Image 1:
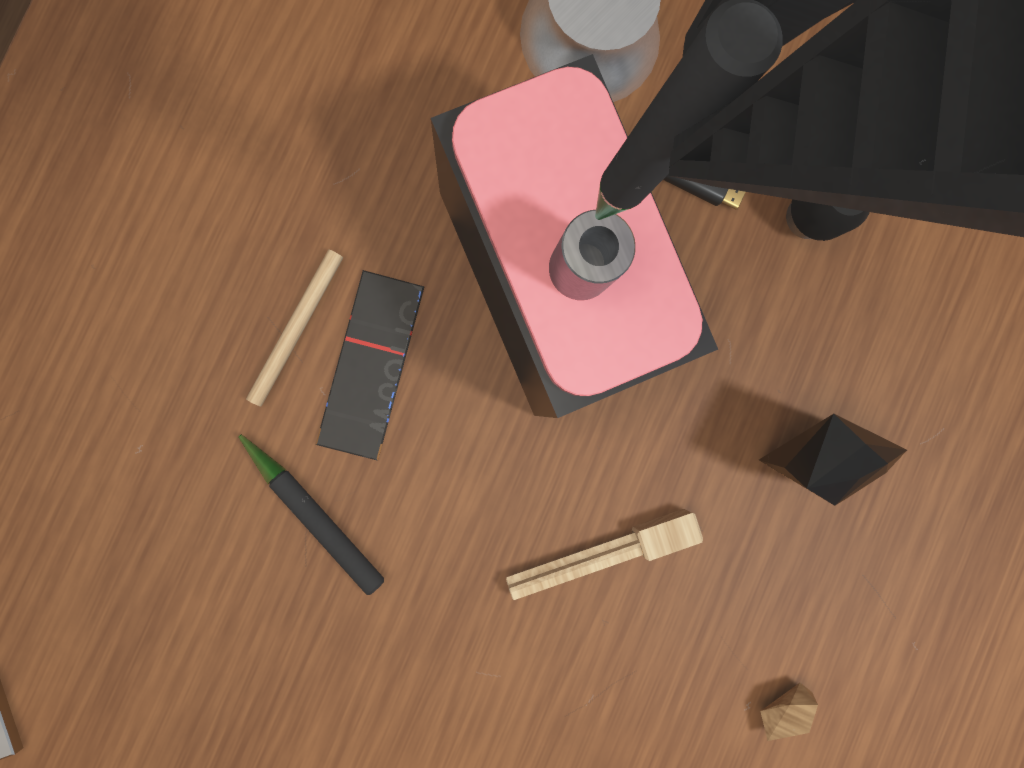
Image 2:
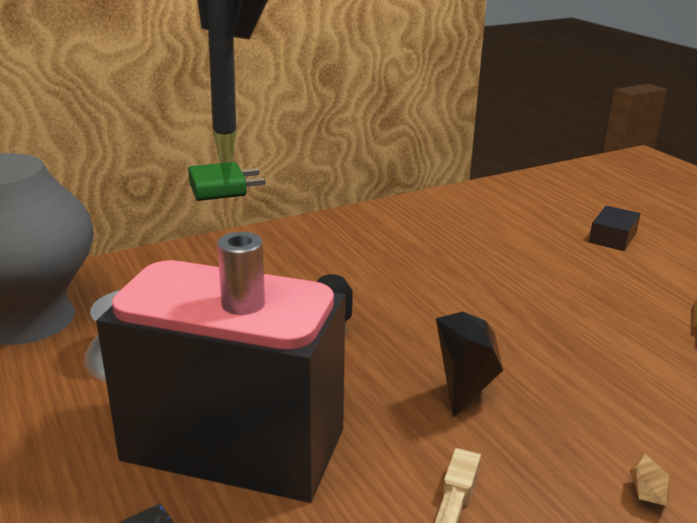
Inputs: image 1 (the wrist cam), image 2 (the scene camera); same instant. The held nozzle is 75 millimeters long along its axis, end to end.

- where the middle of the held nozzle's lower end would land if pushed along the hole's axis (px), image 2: (230, 244)
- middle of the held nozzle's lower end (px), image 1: (599, 215)
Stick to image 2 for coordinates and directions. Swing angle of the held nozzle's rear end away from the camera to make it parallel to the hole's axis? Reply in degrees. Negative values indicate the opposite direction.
-2
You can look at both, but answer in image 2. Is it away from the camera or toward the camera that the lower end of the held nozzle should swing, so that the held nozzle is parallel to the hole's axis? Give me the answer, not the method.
away
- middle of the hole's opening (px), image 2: (239, 241)
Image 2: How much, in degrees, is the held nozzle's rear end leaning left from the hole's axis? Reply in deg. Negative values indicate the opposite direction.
-1
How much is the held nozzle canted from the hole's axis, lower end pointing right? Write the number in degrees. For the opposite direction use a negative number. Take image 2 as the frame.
-1
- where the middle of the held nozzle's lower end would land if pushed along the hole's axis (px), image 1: (580, 243)
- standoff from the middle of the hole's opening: 25 mm
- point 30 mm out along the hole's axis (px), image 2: (235, 169)
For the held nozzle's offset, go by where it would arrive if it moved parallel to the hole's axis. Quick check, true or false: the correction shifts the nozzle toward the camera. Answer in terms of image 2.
False
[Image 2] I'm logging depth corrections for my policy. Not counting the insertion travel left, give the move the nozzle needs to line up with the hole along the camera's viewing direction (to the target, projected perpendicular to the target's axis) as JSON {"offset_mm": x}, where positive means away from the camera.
{"offset_mm": 3}
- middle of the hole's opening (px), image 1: (599, 246)
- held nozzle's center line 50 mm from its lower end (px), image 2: (221, 47)
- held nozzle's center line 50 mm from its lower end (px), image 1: (675, 122)
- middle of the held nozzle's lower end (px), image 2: (226, 183)
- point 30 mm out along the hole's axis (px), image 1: (625, 213)
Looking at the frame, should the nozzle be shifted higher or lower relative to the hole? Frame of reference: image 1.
Lower
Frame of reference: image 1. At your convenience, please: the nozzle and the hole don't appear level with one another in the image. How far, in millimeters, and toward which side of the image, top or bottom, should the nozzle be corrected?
Toward the bottom, 1 mm
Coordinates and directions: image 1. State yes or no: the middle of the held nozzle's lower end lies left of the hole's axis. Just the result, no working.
yes
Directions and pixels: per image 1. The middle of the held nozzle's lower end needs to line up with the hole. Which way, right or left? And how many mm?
right, 4 mm
